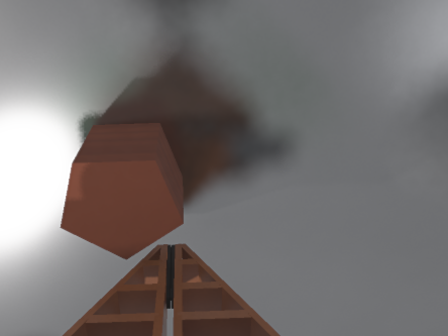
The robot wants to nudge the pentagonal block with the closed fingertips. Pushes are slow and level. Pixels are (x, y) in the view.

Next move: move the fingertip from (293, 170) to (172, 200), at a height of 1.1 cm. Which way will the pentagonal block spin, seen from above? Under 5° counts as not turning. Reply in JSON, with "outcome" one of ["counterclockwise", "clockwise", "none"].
{"outcome": "clockwise"}
